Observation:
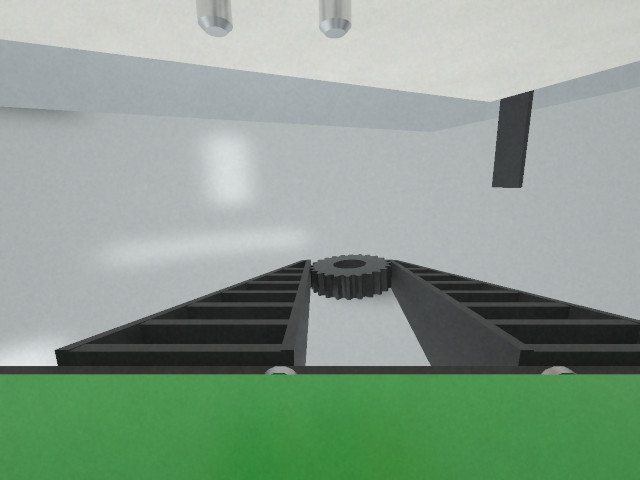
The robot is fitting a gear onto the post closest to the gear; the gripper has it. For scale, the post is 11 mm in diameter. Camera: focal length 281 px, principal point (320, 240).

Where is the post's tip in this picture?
(335, 33)

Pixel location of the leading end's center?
(349, 263)

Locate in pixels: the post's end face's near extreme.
(335, 28)

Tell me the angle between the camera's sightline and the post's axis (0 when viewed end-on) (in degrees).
66

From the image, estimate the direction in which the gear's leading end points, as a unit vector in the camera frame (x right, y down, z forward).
[-0.08, -0.98, -0.18]

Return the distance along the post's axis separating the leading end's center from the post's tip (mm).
81.7

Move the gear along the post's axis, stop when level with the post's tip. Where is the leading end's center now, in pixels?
(348, 33)

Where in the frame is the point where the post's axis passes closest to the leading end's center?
(338, 264)

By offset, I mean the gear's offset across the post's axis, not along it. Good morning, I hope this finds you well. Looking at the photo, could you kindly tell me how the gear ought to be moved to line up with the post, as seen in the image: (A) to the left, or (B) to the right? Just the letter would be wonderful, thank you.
A

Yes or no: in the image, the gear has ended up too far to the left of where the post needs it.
No

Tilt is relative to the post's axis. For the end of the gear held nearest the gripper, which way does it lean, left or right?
right

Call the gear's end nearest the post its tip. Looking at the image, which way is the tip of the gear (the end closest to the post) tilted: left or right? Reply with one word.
left

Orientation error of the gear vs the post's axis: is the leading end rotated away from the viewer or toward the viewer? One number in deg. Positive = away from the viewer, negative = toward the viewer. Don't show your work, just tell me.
1
